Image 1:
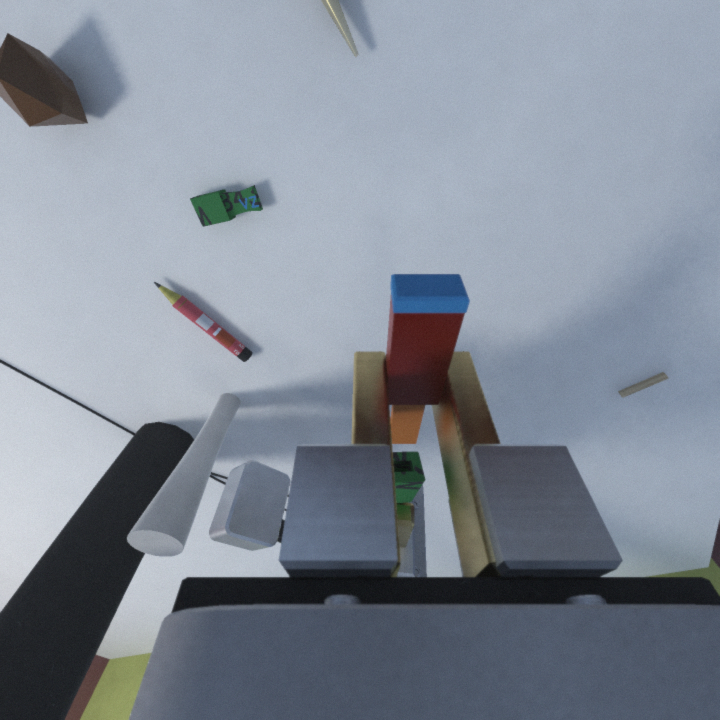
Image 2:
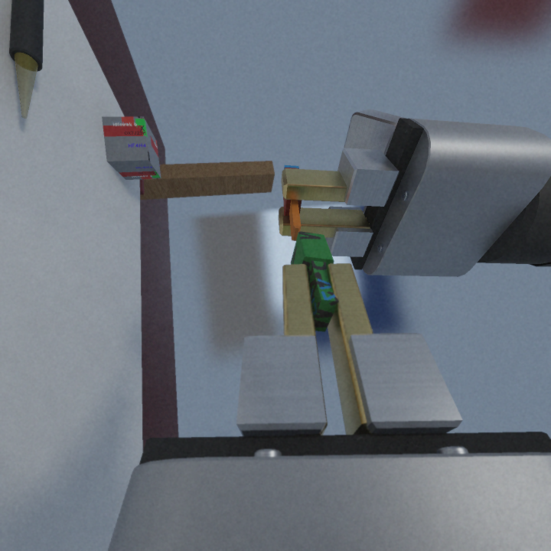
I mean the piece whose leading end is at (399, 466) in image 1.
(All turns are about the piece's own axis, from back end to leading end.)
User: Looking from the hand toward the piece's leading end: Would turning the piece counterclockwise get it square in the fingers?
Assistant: yes
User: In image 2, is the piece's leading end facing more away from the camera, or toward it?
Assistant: away
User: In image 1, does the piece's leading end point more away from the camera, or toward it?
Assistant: toward
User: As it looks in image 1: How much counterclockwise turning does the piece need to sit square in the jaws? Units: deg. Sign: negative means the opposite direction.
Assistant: -11
